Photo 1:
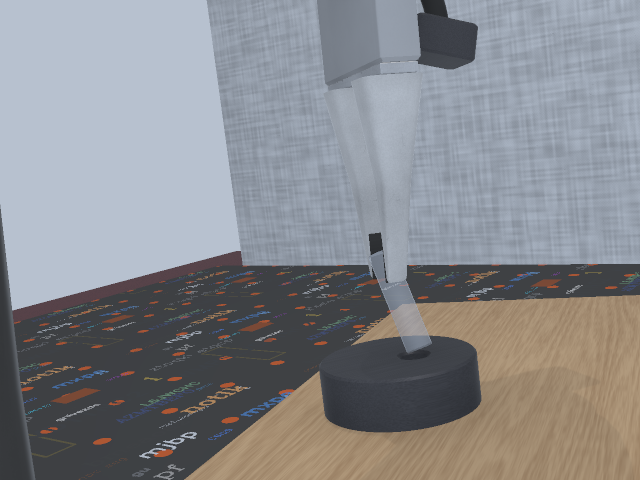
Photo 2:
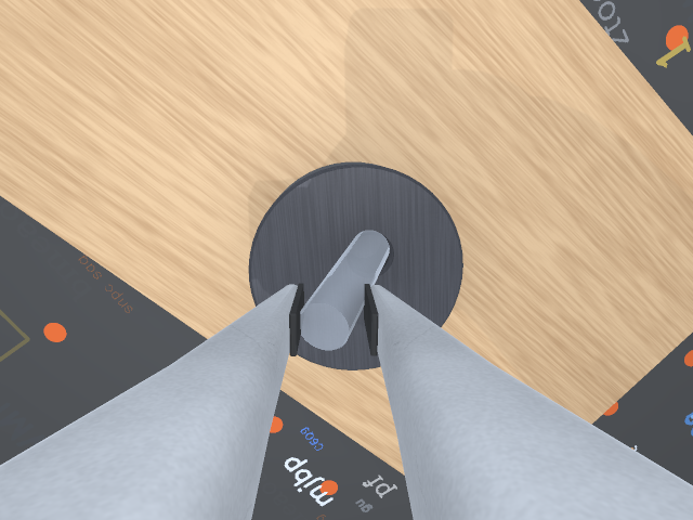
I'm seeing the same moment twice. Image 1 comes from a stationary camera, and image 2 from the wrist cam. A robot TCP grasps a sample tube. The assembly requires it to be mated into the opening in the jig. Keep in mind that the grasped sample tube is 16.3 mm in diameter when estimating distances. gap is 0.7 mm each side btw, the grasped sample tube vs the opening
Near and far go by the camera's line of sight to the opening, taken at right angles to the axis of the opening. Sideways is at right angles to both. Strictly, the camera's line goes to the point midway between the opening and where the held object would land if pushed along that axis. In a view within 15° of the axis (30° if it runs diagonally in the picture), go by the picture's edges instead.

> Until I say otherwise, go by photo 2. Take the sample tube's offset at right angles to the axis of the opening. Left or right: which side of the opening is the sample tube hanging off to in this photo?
right
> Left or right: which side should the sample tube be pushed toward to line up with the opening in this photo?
left
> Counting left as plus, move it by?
2 mm
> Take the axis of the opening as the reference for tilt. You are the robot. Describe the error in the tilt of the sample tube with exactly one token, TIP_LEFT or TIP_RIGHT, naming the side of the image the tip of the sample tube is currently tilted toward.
TIP_RIGHT
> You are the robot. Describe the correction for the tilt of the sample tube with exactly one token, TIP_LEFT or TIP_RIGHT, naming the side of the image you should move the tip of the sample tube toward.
TIP_LEFT
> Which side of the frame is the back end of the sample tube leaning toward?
Left
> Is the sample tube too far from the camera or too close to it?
Too close to the camera, by 4 mm.
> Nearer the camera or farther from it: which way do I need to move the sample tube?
Farther from it.
